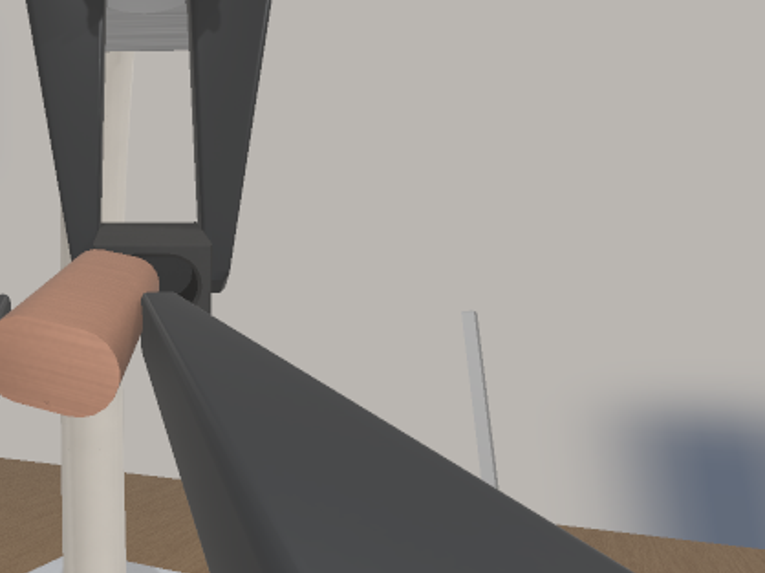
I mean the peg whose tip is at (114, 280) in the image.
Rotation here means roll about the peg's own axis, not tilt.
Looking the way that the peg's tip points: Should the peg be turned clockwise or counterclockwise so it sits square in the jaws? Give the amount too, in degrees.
counterclockwise, 11 deg
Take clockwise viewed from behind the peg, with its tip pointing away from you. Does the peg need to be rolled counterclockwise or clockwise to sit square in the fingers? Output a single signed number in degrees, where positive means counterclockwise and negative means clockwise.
11
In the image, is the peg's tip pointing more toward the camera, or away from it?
away
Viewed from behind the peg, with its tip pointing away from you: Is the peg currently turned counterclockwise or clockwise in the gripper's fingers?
clockwise
